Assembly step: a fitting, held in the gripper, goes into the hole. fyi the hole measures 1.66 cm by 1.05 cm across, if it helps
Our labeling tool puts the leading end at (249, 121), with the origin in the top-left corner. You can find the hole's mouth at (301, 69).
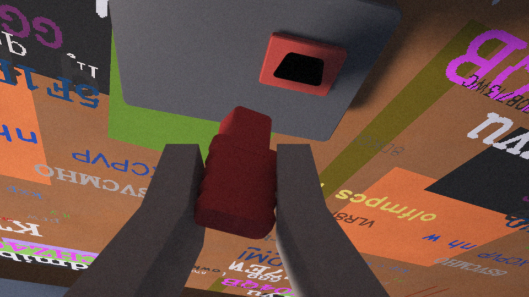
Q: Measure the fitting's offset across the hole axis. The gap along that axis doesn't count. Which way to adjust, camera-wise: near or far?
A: Near.
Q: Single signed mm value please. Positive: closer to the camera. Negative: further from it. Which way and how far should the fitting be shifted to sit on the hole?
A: 7.5
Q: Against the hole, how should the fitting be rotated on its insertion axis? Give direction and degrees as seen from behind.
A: Anticlockwise 9°
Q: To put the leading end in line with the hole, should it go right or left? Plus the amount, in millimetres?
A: Right, 16.0 mm
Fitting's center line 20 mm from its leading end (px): (241, 173)
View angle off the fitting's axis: 45 degrees
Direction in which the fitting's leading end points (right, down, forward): [0.08, -0.76, 0.65]
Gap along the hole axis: 16.6 mm
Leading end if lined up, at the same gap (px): (303, 104)
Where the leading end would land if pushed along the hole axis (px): (252, 86)
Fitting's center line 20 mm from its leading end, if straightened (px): (244, 174)
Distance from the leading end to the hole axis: 17.7 mm
